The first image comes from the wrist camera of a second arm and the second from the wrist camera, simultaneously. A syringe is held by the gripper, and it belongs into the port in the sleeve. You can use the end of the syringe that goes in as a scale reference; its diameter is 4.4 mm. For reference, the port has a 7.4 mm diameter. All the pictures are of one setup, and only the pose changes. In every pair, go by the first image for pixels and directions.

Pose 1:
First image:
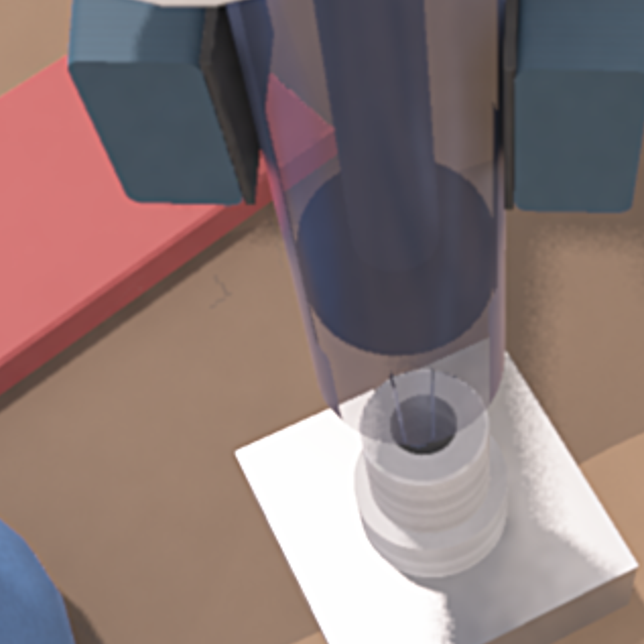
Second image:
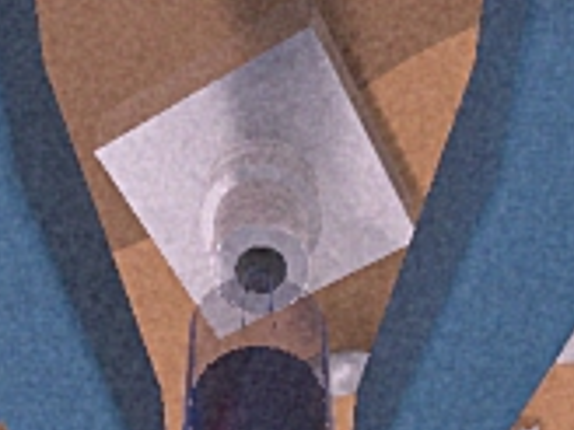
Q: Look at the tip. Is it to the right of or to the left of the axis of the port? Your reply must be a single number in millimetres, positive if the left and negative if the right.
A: +1
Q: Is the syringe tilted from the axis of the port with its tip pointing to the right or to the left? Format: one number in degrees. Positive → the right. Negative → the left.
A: 0

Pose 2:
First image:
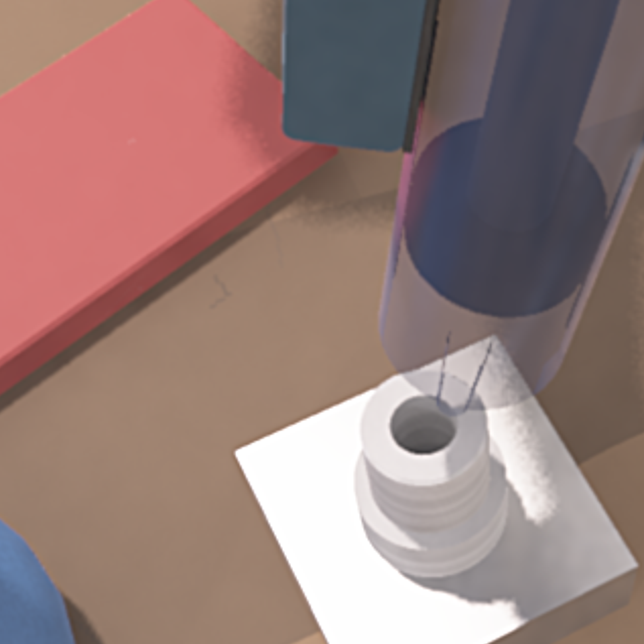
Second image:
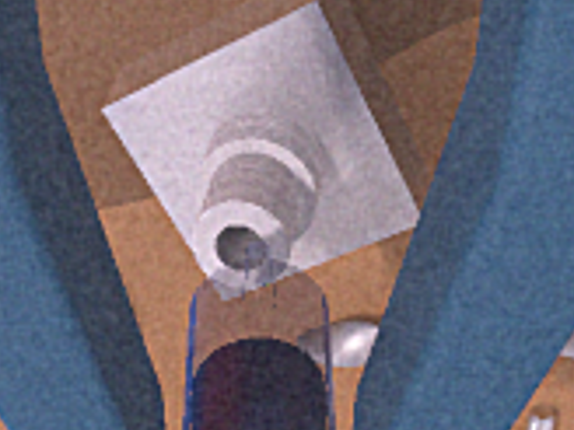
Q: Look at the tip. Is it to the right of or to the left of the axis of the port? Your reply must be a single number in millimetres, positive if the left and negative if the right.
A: -3
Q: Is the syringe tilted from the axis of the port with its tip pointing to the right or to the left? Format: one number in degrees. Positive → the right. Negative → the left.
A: -9

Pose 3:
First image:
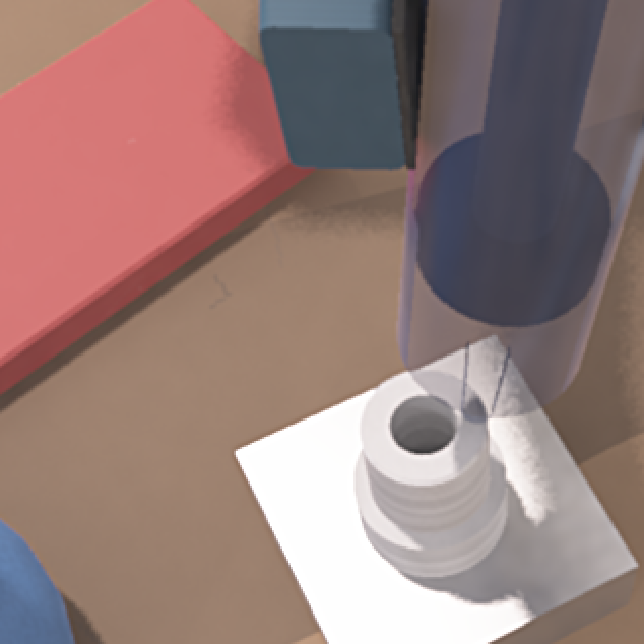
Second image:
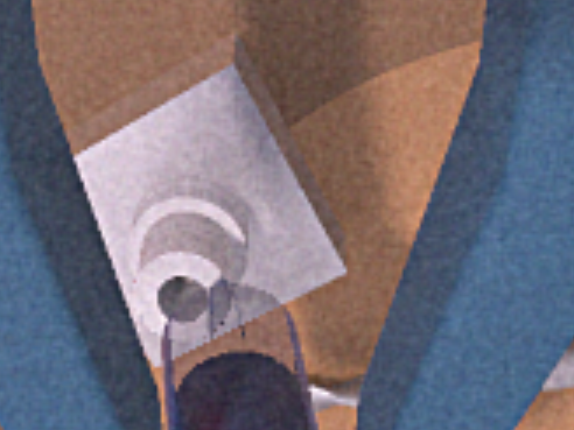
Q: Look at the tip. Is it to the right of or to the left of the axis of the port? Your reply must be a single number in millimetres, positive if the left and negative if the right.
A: -6
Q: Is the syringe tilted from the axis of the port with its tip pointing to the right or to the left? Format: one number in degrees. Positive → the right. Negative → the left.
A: -6

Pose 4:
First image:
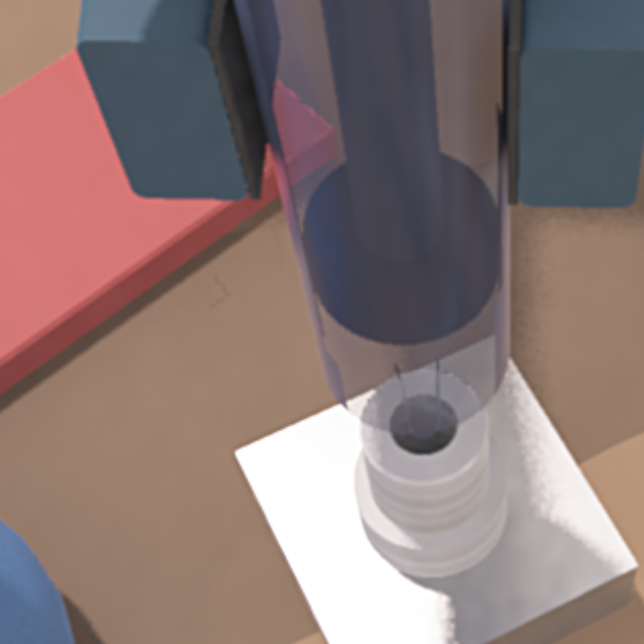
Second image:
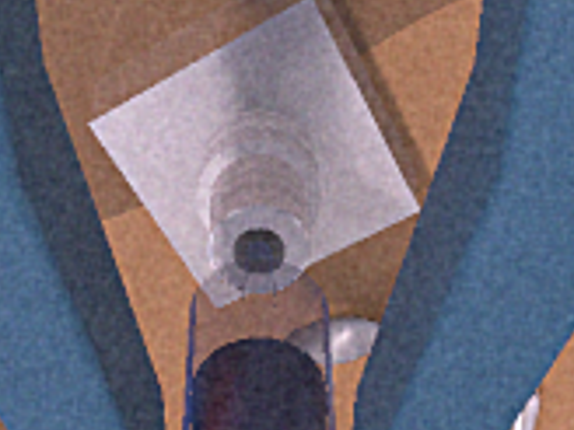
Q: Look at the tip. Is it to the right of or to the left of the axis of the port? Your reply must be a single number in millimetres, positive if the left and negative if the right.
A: 0
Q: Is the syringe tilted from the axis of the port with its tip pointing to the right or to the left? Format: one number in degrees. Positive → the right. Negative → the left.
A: 0

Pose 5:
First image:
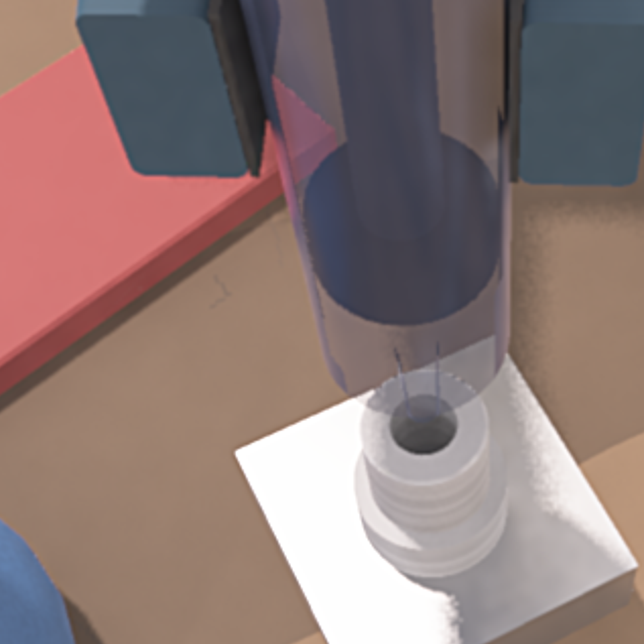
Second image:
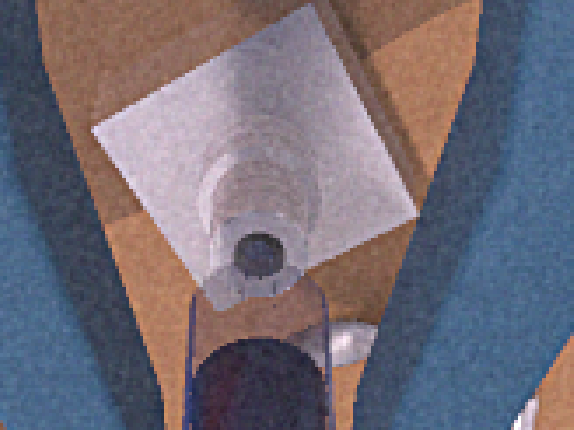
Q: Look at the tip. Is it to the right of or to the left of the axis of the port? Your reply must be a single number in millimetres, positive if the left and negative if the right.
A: 0
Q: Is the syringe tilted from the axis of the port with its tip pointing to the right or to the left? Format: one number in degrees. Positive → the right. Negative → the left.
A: 0

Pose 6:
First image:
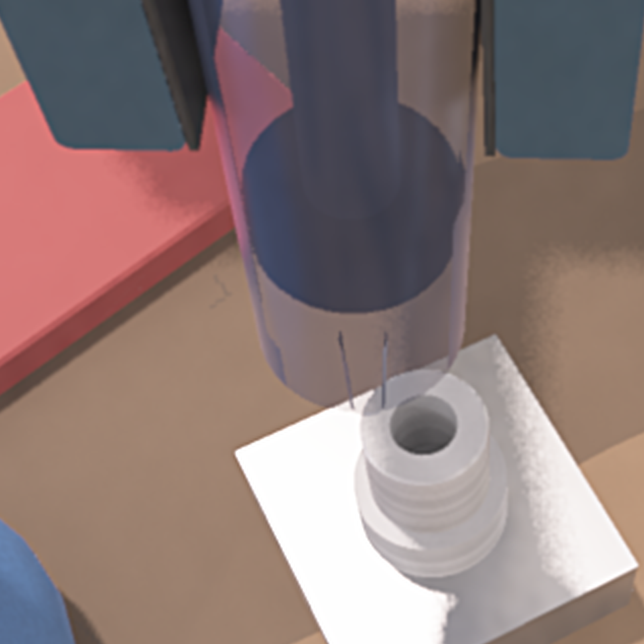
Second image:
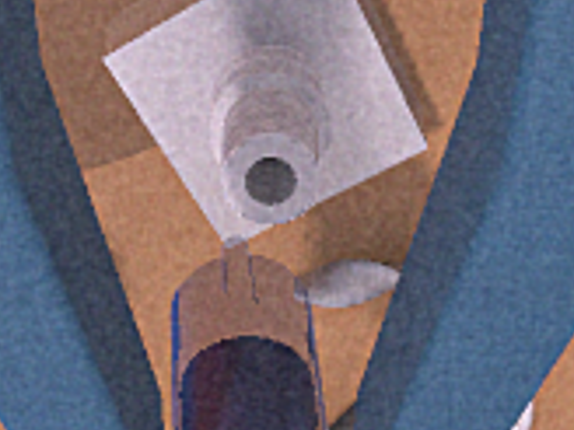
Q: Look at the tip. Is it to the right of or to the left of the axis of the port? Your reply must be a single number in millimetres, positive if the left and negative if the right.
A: +5
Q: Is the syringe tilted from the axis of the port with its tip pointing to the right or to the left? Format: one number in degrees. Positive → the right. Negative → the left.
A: -3
